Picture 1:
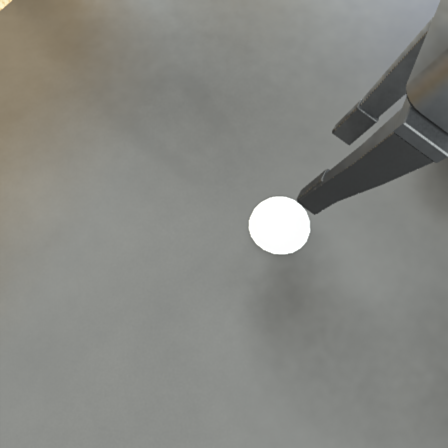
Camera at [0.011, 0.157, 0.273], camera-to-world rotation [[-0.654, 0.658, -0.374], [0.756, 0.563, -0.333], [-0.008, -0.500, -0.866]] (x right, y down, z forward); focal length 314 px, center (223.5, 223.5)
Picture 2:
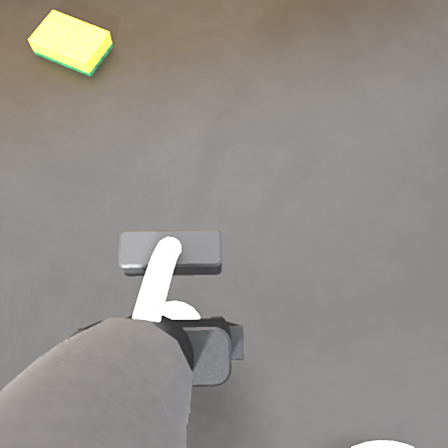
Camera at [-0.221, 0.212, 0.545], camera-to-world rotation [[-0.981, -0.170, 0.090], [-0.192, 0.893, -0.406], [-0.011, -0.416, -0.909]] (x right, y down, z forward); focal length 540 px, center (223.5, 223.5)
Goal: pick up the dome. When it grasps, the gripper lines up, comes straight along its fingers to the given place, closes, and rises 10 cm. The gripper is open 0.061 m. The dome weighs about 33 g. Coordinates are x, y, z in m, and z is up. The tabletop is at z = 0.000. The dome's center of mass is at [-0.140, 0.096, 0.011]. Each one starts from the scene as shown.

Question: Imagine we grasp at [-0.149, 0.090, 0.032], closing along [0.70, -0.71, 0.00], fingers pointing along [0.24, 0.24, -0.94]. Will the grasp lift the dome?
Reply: No

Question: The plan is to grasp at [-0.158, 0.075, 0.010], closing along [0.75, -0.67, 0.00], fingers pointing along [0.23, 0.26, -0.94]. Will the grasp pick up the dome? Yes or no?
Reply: No
